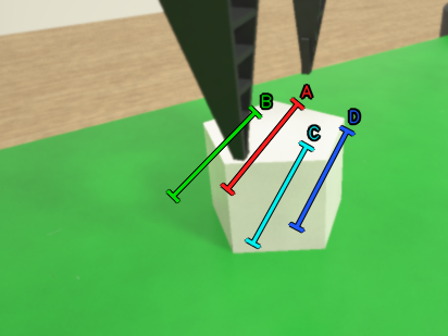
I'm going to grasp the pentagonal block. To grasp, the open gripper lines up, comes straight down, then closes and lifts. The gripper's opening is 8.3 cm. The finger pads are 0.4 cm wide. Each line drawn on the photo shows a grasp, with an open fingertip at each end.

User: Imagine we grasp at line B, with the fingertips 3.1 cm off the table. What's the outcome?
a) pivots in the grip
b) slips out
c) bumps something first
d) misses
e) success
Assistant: b
